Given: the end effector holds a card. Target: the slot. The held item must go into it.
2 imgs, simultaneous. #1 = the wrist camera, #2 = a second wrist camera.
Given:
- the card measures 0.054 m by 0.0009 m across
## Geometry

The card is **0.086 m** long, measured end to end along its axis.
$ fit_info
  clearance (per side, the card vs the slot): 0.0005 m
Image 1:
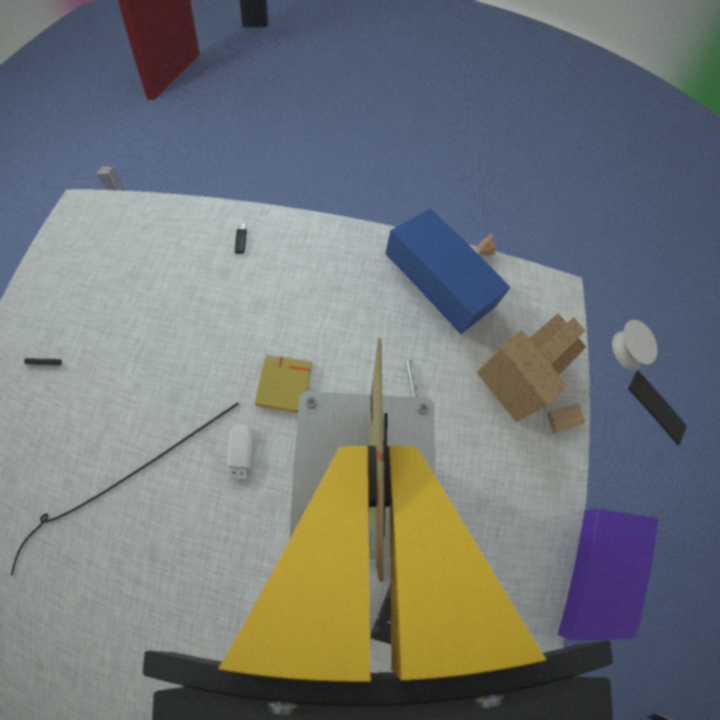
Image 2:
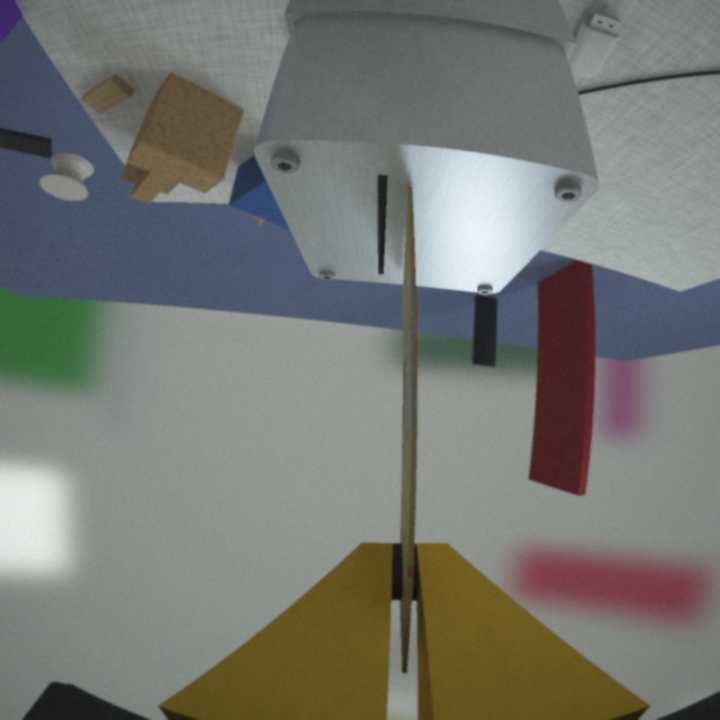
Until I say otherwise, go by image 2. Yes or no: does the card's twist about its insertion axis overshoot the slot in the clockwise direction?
No
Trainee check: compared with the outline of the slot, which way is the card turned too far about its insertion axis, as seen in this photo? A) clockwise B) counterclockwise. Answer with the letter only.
B
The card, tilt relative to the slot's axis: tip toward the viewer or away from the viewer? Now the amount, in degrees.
5 degrees away
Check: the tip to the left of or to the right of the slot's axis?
Right
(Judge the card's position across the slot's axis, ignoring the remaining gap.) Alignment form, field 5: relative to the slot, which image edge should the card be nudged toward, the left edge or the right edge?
Left edge
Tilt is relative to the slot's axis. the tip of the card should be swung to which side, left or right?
right
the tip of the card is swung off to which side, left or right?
left
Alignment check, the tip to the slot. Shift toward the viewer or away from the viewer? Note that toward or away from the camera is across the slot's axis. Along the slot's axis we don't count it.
Toward
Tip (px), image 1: (370, 467)
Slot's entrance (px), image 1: (384, 473)
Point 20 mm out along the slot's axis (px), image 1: (391, 469)
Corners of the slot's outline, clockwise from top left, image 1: (383, 413), (388, 414), (384, 535), (380, 535)
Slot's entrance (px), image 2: (381, 237)
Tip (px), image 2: (406, 251)
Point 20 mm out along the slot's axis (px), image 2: (374, 316)
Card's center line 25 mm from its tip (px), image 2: (407, 350)
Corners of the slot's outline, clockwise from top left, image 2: (377, 175), (387, 176), (383, 274), (377, 273)
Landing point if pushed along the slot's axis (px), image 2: (407, 243)
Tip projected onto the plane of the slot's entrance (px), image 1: (369, 467)
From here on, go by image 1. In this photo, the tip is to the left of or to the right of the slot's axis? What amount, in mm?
6.3 mm left
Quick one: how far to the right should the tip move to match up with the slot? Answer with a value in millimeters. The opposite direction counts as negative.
6.3
